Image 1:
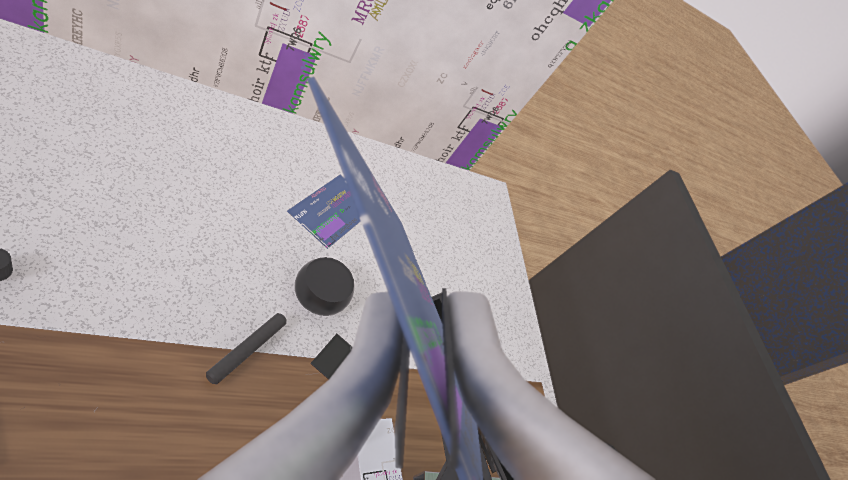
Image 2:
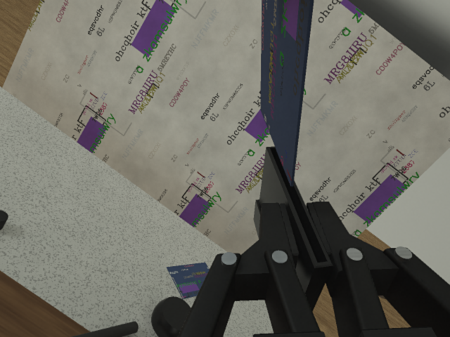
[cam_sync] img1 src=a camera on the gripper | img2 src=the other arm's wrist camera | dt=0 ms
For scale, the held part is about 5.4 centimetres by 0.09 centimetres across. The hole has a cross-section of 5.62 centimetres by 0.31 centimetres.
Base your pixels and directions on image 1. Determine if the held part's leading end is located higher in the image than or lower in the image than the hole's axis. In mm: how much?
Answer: 22.2 mm higher

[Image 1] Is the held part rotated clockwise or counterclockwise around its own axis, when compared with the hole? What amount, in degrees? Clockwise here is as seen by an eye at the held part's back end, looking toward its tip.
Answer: 2.1 degrees clockwise

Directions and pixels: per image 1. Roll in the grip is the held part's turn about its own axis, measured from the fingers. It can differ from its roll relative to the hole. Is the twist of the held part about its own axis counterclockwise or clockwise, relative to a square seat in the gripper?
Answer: Counterclockwise

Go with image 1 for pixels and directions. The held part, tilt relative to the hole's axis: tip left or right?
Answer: Right

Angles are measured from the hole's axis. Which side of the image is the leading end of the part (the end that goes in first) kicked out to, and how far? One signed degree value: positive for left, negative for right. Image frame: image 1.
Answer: -4.4°
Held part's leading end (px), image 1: [435, 312]
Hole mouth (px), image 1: [475, 393]
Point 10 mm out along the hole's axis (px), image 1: [479, 398]
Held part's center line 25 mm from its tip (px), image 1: [429, 308]
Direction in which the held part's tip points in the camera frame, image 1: [0.08, 0.17, 0.98]
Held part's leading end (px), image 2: [274, 142]
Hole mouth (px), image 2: [293, 194]
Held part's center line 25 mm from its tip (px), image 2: [276, 86]
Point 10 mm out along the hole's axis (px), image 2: [297, 174]
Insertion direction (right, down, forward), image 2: [-0.02, 0.76, 0.65]
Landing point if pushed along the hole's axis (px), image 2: [272, 152]
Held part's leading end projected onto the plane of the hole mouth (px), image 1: [435, 312]

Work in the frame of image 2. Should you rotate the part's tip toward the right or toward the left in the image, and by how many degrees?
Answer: Toward the left, 4.4°

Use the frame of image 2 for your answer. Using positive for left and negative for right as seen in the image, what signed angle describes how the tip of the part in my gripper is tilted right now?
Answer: -4.4°
